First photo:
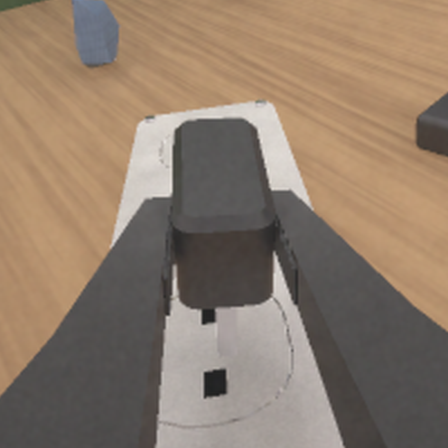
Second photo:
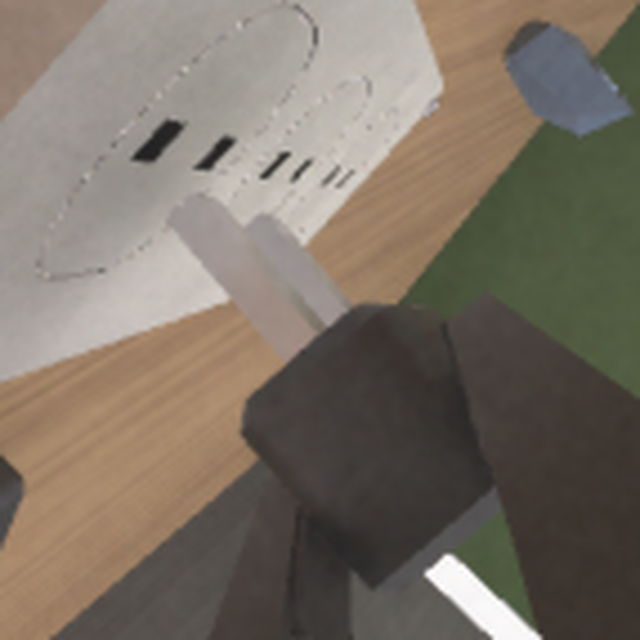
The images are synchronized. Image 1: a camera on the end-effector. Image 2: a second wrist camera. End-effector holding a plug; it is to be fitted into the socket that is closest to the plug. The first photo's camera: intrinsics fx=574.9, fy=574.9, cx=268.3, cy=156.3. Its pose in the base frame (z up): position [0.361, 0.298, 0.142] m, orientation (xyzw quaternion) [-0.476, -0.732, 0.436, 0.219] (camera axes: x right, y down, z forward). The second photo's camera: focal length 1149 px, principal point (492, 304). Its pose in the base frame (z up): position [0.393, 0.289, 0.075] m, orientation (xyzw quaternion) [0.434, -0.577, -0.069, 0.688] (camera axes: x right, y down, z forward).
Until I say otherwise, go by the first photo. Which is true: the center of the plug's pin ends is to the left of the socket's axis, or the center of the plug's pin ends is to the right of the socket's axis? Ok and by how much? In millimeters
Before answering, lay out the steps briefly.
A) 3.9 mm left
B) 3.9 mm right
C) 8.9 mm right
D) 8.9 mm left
Leading end at (223, 307), socket at (213, 345)
Gap along the axis ≈ 6.2 mm
Pushed straight in, it lands at (227, 327)
Its miss has a component of 16.8 px to the right
Scale that way ≈ 4.35 px/mm
Offset = 16.8 / 4.35 = 3.9 mm
=> B

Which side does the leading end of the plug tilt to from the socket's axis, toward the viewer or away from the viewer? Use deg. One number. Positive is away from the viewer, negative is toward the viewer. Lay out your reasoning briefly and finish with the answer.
If it were straight, the plug would be seen about 50° from end-on
It's seen about 43° from end-on
Its back end leans 50 - 43 = 7° toward the viewer, so its leading end points away from the viewer
=> 7

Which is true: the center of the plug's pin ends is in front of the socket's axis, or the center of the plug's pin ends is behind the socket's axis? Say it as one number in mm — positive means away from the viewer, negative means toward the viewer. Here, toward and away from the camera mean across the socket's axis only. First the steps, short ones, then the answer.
The first photo: leading end at (223, 307), socket at (213, 345)
The second photo: leading end at (226, 215), socket at (190, 148)
Let g be the gap along the axis, d the offset away from the first photo's camera, and s the offset to the right in the first photo
s ≈ 3.9 mm
In the first photo it looks 7.7 mm out along the axis: 0.73 g + 0.68 d - 0.01 s = 7.7
In the second photo it looks 7.2 mm out along the axis: 0.98 g + 0.21 d + 0.05 s = 7.2
Solving: g = 6.1 mm, d = 4.8 mm
=> 4.8

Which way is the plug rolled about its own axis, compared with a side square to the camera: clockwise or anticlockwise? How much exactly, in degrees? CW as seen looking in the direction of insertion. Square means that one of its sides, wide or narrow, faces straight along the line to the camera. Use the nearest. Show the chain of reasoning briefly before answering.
Across its leading end, its midline runs from (214, 308) to (232, 306)
Square to the camera, that would run from (214, 307) to (232, 306)
So it's rolled about 2° anticlockwise
=> 2° anticlockwise
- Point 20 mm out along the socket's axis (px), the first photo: (199, 275)
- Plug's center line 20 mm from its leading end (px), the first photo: (221, 241)
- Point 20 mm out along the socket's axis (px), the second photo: (340, 283)
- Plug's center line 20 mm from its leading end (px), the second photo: (348, 360)
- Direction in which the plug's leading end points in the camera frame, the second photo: [-0.65, -0.76, 0.06]
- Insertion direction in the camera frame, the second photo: [-0.74, -0.67, -0.06]
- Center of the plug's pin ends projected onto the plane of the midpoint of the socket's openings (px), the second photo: (181, 175)
